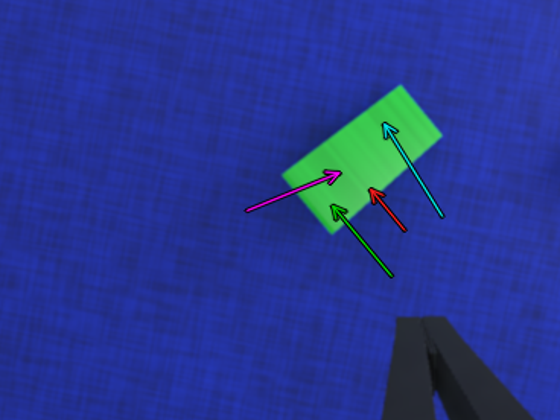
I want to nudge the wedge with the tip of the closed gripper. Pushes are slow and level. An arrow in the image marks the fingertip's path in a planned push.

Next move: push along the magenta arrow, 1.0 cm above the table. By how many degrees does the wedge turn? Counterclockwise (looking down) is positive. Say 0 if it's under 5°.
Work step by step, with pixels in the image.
The push goes from (246, 210) to (338, 173).
In the image, it goes mostly right.
The center of mass is at (352, 167).
The push's line passes through the center of mass.
Pushing right, through the center of mass, slides it with almost no turn.
Answer: 0
